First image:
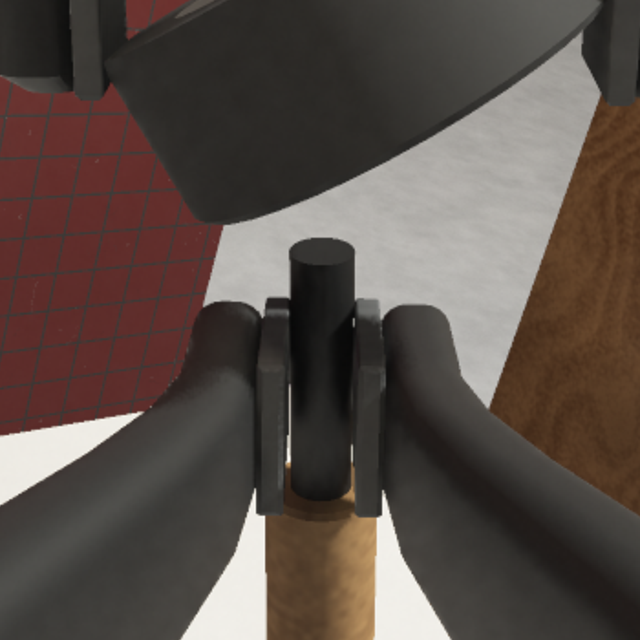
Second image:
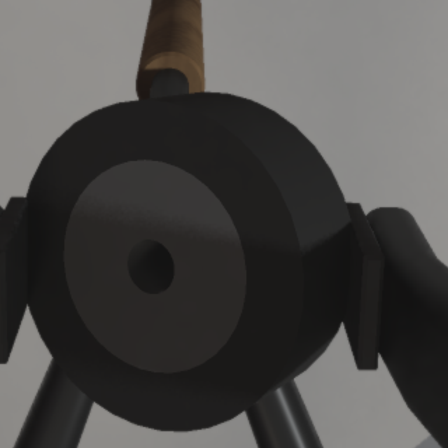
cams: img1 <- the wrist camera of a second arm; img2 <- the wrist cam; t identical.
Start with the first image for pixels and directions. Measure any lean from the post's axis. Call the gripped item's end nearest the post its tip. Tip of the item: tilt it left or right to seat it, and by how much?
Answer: Left by 30.4°
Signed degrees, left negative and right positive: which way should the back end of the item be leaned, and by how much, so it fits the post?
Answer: +30.4°
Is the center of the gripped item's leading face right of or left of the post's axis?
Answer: Right
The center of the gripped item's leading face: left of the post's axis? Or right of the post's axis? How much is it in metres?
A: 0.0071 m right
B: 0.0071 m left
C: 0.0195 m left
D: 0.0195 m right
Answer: A
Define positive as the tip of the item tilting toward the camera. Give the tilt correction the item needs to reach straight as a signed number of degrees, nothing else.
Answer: -9.1
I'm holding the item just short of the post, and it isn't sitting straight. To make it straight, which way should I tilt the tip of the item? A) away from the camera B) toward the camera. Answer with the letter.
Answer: A
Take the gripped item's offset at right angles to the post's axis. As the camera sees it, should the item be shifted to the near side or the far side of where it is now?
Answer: the far side
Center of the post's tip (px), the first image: [322, 251]
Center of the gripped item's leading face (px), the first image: [401, 103]
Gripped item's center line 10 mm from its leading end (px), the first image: [344, 3]
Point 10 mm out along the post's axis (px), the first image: [322, 156]
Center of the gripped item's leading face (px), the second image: [214, 243]
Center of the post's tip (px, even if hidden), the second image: [166, 130]
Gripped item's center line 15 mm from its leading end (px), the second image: [156, 264]
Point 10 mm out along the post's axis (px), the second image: [165, 150]
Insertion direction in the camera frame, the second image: [0.01, -0.27, 0.96]
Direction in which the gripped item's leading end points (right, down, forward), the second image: [0.51, -0.09, 0.86]
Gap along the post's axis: 0.0192 m
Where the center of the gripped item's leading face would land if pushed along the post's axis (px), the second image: [212, 195]
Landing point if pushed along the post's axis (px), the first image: [395, 298]
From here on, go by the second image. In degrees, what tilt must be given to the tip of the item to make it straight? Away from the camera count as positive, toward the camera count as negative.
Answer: -9.8°
